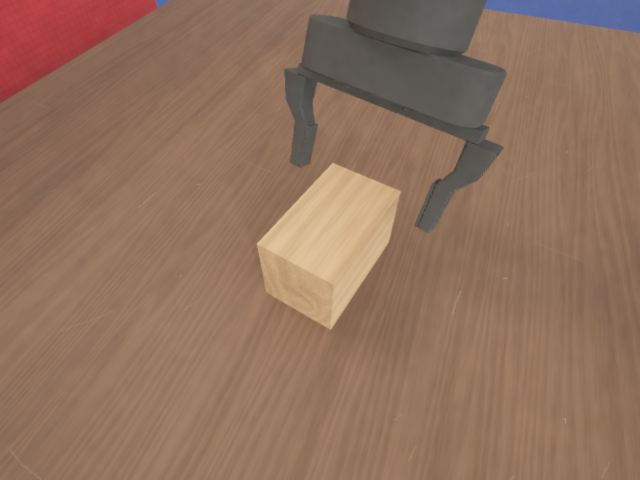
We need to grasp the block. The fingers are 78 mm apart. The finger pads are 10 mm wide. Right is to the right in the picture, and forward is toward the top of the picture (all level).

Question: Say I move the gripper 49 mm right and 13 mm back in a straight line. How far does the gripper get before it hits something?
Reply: About 16 mm
